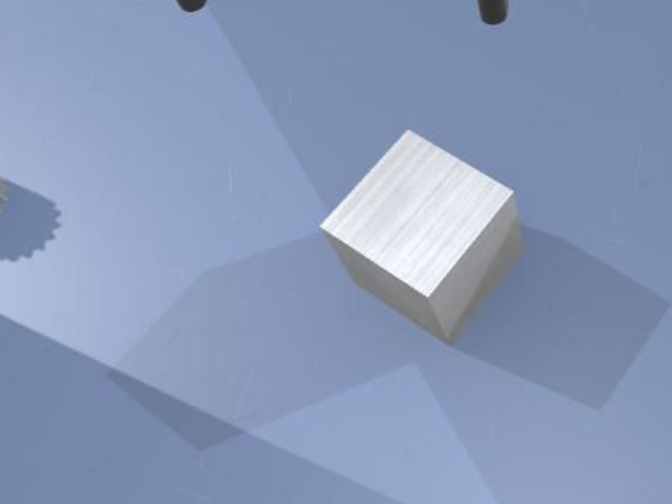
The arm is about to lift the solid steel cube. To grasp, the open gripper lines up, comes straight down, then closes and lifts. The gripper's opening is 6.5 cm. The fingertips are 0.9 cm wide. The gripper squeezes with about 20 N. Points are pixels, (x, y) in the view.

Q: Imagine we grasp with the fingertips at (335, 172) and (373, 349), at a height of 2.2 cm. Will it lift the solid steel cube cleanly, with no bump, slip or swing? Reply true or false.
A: false
